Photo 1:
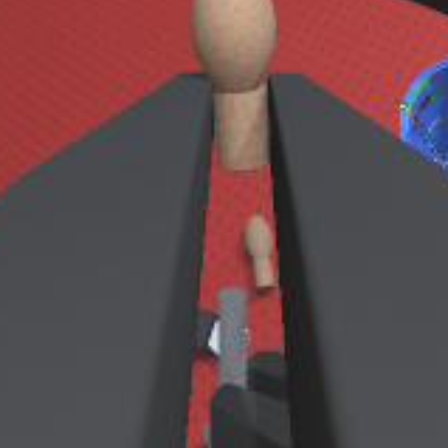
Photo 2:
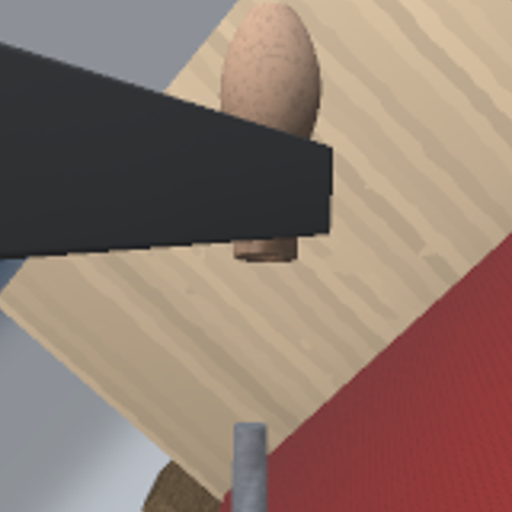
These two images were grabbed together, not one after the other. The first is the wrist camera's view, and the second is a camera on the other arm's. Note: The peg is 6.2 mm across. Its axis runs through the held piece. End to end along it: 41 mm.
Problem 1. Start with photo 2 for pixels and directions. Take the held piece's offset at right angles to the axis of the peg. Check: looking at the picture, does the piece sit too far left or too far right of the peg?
Too far right
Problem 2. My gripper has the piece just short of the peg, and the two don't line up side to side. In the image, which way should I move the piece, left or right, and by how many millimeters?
Left, 2 mm
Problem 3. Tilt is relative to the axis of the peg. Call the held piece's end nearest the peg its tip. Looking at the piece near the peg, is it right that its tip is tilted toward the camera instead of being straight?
Yes
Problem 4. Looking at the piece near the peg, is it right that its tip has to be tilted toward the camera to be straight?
No
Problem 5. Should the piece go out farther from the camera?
Yes
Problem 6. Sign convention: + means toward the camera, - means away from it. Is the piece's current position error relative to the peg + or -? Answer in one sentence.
The error is +.
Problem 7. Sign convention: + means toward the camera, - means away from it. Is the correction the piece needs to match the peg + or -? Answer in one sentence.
The correction is -.
